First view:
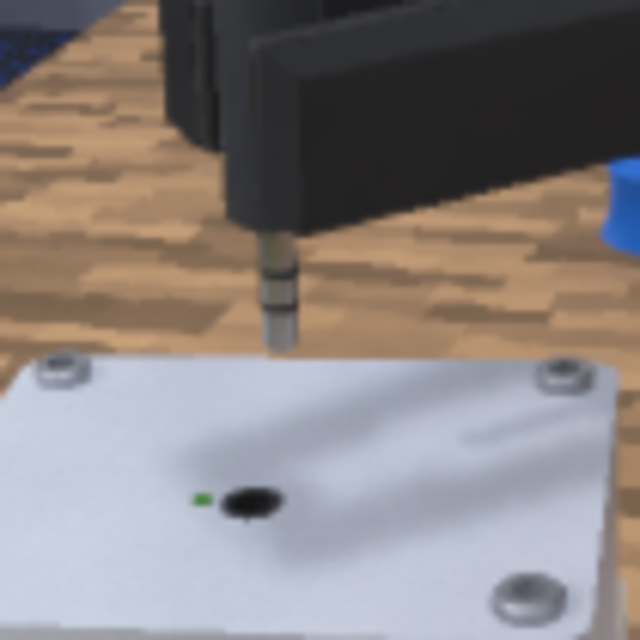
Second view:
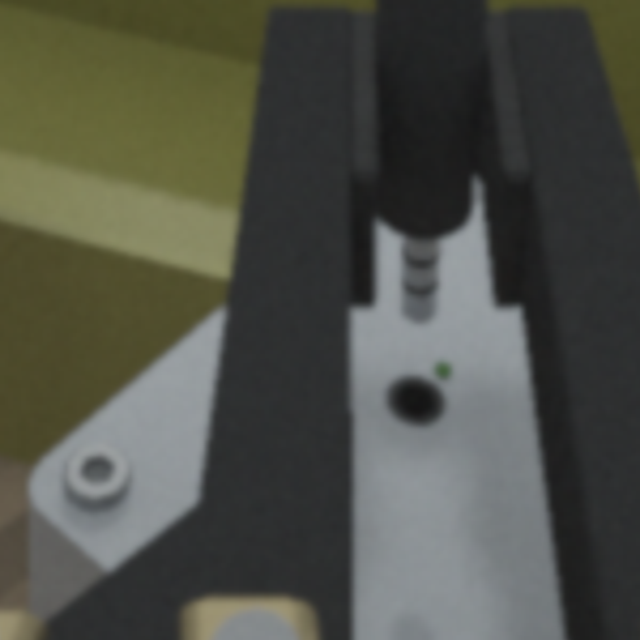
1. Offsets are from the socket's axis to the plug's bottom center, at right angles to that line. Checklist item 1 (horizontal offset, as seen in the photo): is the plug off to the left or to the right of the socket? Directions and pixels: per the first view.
Right
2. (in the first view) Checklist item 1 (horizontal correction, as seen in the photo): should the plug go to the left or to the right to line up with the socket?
Left
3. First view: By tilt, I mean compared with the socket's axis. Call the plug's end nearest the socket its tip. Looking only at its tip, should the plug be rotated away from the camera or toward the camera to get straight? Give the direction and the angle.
Toward the camera, 6°
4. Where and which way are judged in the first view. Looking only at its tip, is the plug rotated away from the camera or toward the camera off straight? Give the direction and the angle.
Away from the camera, 6°
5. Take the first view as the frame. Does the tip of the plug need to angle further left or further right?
Further right
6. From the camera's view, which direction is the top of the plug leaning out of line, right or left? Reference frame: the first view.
Right
